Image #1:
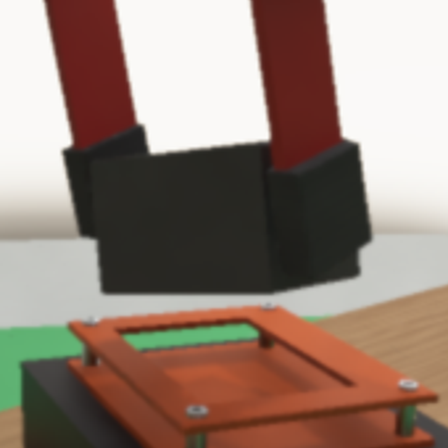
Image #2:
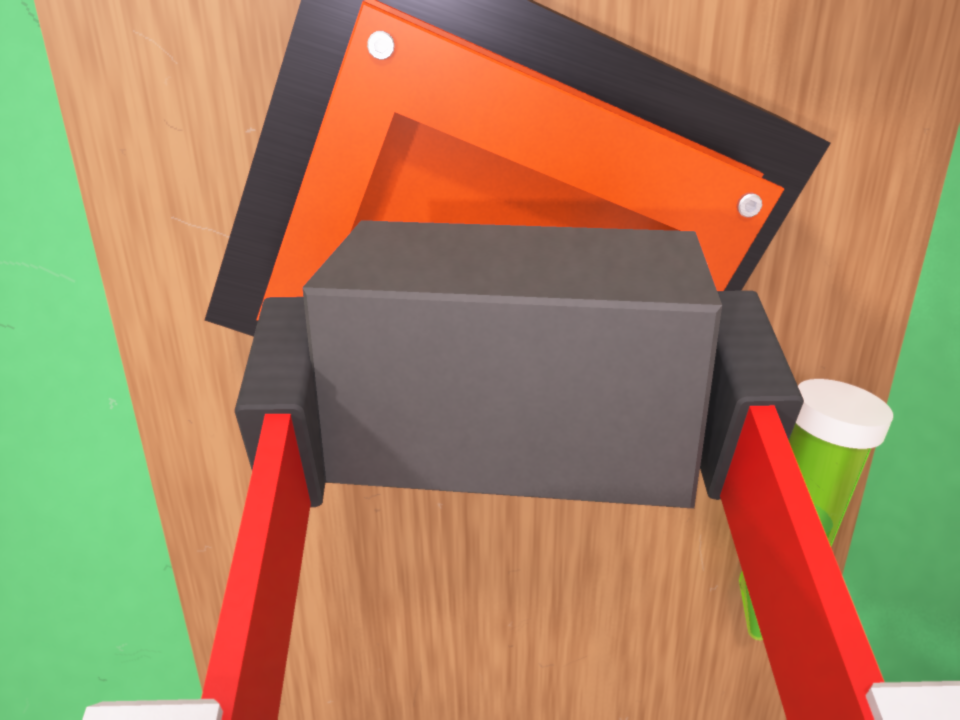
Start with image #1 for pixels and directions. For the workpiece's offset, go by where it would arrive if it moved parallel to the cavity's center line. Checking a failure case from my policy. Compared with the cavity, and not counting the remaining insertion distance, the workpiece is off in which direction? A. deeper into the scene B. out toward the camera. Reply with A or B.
B
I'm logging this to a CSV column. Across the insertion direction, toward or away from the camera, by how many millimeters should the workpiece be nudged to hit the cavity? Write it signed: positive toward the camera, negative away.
-1
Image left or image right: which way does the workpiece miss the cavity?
Image left
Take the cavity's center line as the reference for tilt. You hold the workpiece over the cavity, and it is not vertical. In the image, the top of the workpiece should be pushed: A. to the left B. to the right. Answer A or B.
B
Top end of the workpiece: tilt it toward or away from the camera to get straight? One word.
toward
